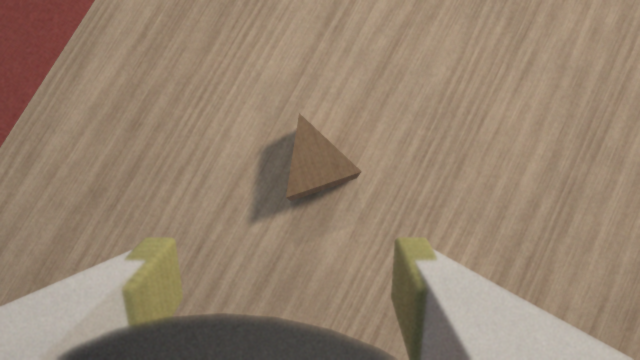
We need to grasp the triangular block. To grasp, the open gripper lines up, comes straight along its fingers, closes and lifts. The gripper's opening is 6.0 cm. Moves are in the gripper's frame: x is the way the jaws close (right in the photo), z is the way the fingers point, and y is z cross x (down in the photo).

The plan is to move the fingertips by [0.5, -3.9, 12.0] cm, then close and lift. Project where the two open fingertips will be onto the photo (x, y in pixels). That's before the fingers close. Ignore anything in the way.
[259, 92] and [365, 92]

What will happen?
The fingers miss it, and close on air.

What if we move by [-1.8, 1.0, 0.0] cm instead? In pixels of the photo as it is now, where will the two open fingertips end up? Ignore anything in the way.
[121, 298] and [327, 298]

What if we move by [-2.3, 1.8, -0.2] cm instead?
[106, 324] and [310, 324]

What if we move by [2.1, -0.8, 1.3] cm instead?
[259, 225] and [453, 225]

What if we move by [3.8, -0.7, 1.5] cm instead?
[316, 224] and [507, 224]
